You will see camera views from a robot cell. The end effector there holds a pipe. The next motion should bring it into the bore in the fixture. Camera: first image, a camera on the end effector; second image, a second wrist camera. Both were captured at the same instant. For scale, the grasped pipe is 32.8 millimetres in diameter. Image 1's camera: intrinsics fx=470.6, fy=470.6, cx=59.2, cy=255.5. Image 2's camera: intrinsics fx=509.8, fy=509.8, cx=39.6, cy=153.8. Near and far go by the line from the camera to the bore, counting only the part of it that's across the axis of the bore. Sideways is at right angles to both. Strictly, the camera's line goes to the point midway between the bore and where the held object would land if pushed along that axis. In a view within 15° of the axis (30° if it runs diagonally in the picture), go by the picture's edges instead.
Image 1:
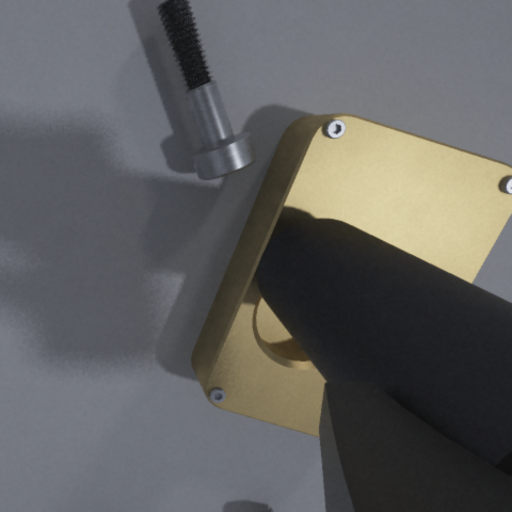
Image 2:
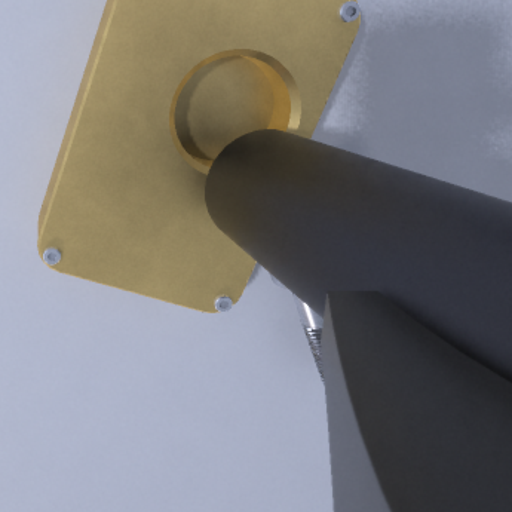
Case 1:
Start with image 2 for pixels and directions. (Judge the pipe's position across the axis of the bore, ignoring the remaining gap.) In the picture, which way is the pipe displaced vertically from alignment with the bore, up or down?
Down
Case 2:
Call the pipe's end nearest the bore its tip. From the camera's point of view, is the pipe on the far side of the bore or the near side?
The far side
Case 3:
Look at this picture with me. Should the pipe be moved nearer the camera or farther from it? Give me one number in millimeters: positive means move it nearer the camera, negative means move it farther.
+14 mm
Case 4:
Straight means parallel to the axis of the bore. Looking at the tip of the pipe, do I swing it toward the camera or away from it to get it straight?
Away
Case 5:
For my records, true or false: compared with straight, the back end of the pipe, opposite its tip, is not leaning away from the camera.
False
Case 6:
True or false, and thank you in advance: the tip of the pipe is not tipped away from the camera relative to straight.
True
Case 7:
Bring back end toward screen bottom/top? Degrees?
Toward screen bottom, 4°
